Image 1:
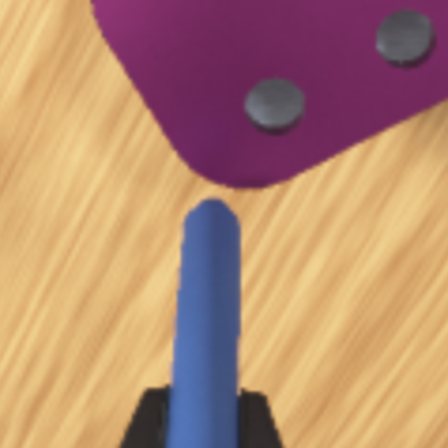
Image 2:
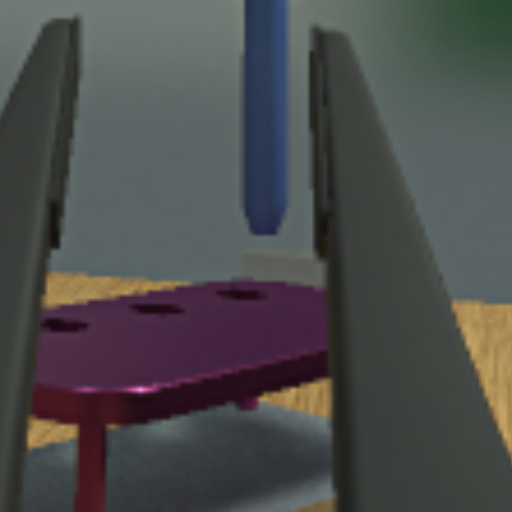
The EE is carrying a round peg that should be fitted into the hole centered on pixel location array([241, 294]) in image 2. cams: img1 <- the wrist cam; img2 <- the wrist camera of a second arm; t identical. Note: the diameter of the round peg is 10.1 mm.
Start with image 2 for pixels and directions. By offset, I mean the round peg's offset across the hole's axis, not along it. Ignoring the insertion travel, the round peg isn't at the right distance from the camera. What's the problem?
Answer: It's too far from the camera.
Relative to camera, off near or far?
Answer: Far
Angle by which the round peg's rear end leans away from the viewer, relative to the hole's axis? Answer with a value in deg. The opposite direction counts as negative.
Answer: 9
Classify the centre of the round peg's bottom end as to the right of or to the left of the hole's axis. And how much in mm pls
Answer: 4.4 mm right
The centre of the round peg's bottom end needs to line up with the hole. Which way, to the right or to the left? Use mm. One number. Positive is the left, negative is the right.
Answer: 4.4
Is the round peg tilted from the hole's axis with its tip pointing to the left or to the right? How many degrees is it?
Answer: 3° right
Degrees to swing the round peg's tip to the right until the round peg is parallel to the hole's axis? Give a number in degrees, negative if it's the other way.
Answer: -3
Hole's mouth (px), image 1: [275, 107]
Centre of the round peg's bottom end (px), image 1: [212, 210]
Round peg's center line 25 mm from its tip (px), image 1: [209, 286]
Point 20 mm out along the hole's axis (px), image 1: [280, 139]
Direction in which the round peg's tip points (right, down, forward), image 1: [0.02, -0.65, 0.76]
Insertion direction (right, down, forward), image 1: [0.00, -0.52, 0.85]
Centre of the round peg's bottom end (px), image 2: [264, 234]
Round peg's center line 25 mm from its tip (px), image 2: [265, 122]
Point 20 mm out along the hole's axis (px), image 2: [246, 200]
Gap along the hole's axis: 10.1 mm
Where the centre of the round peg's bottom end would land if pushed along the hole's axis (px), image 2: [262, 279]
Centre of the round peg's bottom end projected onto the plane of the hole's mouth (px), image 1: [212, 191]
